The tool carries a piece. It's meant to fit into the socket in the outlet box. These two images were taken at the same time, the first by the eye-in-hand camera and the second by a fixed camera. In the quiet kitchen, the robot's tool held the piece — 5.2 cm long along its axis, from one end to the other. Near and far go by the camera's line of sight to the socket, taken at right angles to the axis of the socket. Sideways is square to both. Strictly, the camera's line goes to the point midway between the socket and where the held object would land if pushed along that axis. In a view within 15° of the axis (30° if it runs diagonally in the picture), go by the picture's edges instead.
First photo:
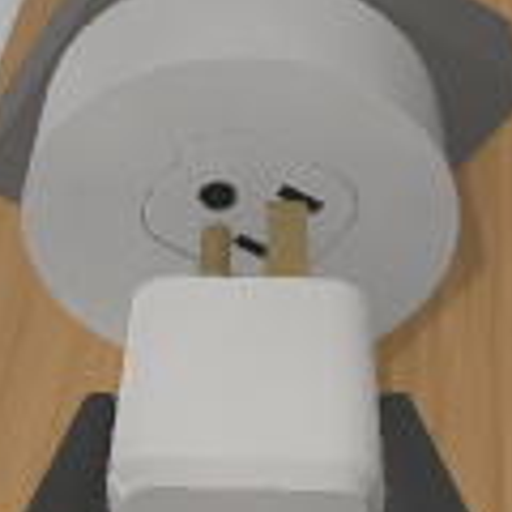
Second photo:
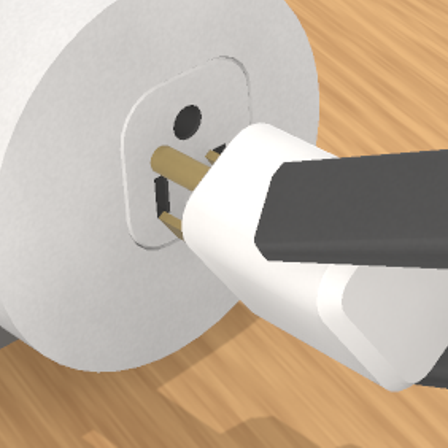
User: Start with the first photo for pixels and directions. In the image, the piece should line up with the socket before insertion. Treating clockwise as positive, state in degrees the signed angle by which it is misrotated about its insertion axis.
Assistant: -33°

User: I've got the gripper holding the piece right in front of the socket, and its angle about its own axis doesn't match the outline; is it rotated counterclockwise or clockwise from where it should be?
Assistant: It's rotated 33° counterclockwise from where it should be.

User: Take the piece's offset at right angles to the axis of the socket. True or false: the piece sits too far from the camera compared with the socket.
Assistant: True

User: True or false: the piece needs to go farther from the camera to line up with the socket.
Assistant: False
